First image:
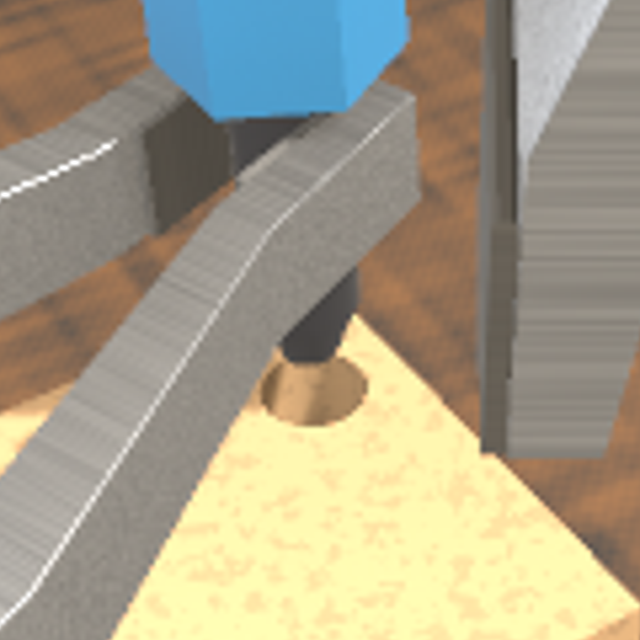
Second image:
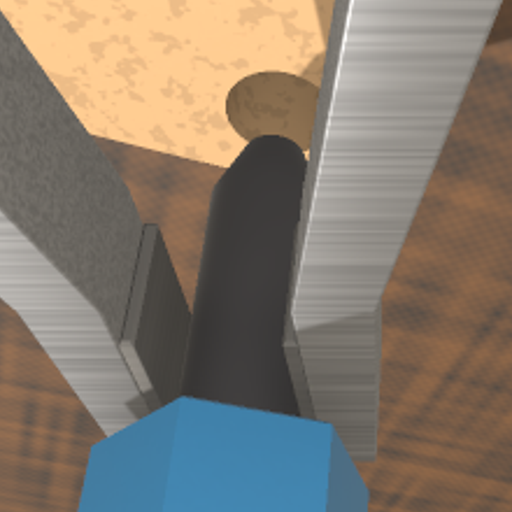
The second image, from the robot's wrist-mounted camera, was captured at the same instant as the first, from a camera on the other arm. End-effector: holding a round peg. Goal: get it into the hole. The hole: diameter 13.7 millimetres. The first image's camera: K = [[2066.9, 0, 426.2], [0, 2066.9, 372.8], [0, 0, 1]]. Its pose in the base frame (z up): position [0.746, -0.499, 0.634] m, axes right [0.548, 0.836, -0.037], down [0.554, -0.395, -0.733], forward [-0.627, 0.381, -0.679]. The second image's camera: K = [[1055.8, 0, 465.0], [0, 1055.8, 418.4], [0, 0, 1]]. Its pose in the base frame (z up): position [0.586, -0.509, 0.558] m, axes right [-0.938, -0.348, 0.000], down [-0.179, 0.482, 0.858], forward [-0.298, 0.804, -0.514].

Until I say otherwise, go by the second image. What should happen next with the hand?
It's lined up and straight, so guide it straight in.
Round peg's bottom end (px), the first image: (309, 345)
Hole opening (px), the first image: (314, 389)
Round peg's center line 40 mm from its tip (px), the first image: (282, 77)
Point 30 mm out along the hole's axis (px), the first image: (294, 202)
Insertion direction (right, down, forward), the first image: [0.04, 0.73, 0.68]
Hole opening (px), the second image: (280, 114)
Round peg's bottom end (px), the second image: (274, 156)
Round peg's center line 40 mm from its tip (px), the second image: (239, 438)
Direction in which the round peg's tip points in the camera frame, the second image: [0.00, -0.86, 0.51]
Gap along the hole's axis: 7.4 mm
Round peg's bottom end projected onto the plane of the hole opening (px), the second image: (280, 114)
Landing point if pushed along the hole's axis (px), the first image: (314, 389)
